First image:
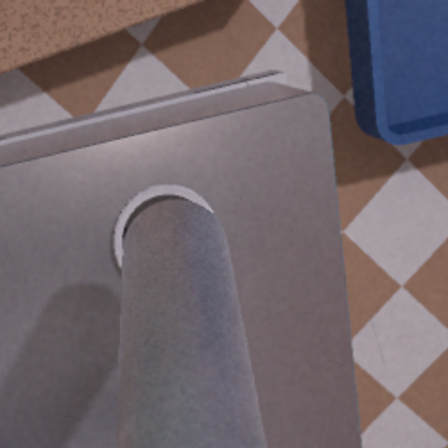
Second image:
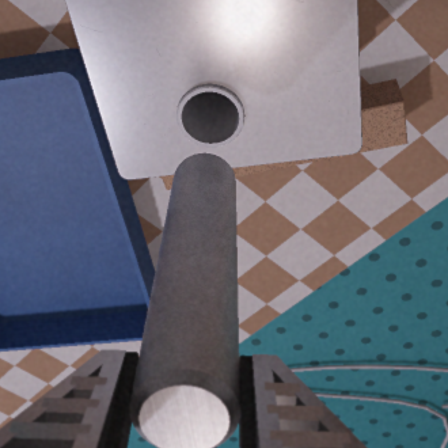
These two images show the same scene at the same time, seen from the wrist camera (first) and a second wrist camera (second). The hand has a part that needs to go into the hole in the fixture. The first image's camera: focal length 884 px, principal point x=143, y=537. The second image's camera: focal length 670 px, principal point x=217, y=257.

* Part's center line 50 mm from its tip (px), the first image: x=186, y=388
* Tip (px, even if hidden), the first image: x=174, y=248
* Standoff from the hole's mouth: 31 mm
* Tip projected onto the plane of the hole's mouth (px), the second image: x=210, y=130

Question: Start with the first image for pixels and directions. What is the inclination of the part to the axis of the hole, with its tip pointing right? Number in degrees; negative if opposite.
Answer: 1

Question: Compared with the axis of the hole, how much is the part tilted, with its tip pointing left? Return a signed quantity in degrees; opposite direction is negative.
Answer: -1
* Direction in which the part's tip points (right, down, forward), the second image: [0.02, -0.49, 0.87]
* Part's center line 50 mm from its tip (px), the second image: x=198, y=256
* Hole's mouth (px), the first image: x=167, y=242
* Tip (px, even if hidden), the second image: x=204, y=180
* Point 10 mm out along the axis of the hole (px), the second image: x=208, y=133

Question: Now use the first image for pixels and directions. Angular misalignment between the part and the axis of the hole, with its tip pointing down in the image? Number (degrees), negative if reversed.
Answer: -12

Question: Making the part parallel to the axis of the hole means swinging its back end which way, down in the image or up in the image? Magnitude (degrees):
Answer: Up, 12 deg
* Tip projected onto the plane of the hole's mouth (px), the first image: x=166, y=219
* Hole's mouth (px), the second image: x=210, y=118

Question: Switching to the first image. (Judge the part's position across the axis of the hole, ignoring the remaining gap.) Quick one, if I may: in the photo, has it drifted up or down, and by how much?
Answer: Up, 5 mm

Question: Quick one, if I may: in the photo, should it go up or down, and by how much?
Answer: Down, 5 mm
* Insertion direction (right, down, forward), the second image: [0.05, -0.65, 0.76]
